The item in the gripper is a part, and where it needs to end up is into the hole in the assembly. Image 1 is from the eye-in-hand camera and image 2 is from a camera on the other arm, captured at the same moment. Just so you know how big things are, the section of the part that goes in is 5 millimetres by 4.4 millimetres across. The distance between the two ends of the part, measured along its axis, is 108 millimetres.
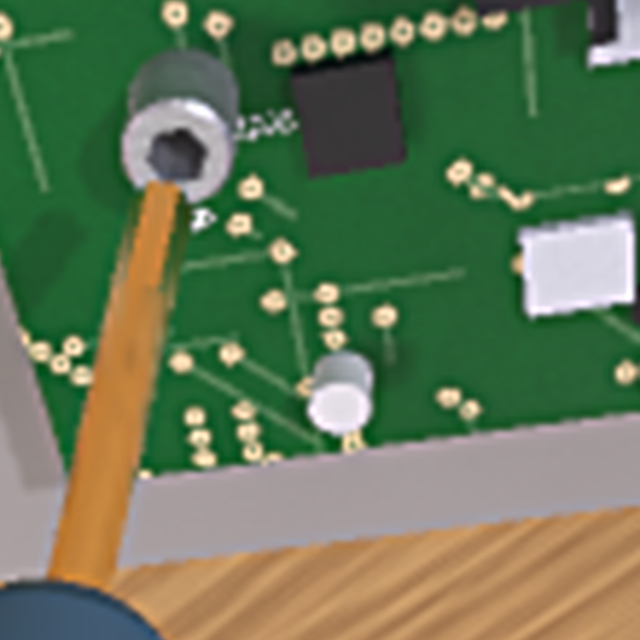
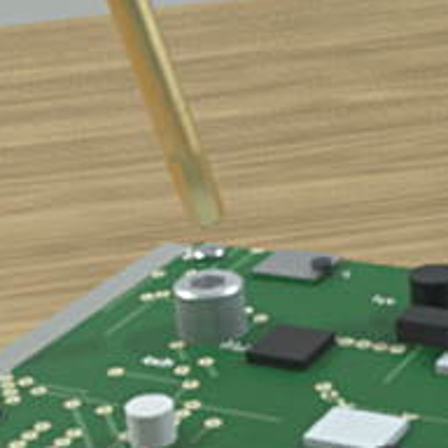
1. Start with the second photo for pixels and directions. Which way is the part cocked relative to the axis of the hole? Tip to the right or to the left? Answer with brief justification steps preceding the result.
Tip at (208, 220)
20 mm back along its center line: (157, 80)
If it were straight, that would be at (193, 69)
The difference has a component of 36.2 px to the left
At about 8.07 px/mm, that's 36.2 / 8.07 = 4.5 mm
Its rear end leans asin(4.5 / 20) = 13° that way, so its tip points to the right
Answer: Right

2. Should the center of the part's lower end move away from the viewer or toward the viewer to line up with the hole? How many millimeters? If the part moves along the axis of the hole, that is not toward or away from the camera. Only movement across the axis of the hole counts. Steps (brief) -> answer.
The second photo: tip at (208, 220), hole at (207, 281)
The first photo: tip at (163, 200), hole at (177, 156)
Let g be the gap along the axis, d the offset away from the second photo's camera, and s the offset to the right in the second photo
s ≈ 1.0 mm
In the second photo it looks 7.9 mm out along the axis: 0.93 g + 0.37 d = 7.9
In the first photo it looks -0.6 mm across the axis (right is positive): -0.79 d + 0.61 s = -0.6
Solving: g = 7.9 mm, d = 1.5 mm
Answer: Toward, 1.5 mm

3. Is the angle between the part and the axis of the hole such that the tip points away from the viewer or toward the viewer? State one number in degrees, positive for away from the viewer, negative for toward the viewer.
5
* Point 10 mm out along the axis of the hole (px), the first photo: (166, 237)
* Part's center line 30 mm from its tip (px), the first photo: (91, 527)
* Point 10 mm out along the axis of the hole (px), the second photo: (200, 209)
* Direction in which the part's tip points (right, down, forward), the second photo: [0.32, 0.82, 0.47]
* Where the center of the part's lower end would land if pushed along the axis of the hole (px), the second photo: (214, 277)
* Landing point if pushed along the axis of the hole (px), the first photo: (172, 136)

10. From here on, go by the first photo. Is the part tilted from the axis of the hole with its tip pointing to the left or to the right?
Right

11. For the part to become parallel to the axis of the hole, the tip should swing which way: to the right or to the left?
Left
